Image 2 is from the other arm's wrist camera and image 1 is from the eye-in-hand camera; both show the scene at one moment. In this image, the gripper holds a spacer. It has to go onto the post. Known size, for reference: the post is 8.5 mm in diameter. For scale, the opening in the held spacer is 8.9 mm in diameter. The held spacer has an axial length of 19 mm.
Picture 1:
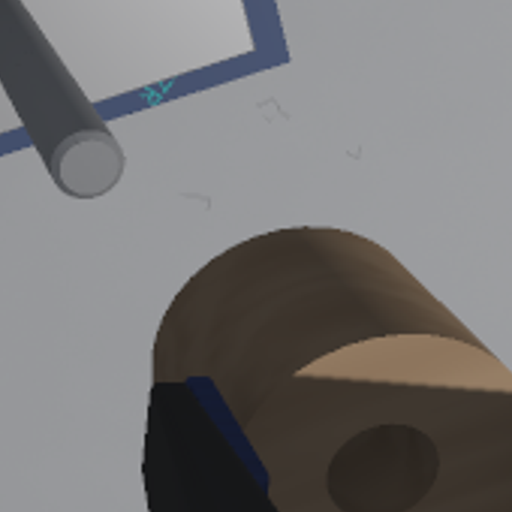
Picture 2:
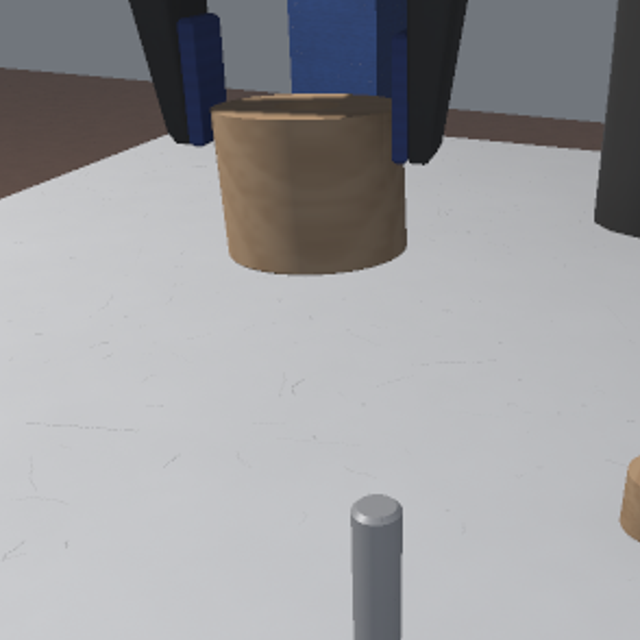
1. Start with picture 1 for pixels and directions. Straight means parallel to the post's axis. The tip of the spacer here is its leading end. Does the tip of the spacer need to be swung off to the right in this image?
Yes.
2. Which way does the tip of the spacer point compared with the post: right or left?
Left
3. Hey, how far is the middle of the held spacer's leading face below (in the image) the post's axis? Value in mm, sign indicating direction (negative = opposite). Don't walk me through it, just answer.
0.7
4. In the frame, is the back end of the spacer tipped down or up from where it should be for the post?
down
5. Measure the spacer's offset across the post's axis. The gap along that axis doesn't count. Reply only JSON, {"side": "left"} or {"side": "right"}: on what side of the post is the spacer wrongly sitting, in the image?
{"side": "right"}
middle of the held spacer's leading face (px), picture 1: (287, 349)
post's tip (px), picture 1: (89, 167)
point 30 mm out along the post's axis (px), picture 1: (158, 282)
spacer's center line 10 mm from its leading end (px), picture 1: (334, 409)
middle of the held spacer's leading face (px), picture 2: (319, 248)
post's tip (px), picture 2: (376, 505)
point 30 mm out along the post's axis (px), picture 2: (375, 336)
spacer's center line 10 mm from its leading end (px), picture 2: (313, 176)
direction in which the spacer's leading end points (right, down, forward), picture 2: [0.00, 0.89, 0.46]
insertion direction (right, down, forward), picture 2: [-0.05, 0.86, 0.50]
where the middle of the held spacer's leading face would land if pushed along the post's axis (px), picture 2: (328, 496)
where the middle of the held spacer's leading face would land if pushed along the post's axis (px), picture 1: (161, 174)
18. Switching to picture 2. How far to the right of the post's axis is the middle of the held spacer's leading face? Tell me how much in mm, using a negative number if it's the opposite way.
-7.8
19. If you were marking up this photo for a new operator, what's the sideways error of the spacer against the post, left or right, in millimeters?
Left, 7.8 mm
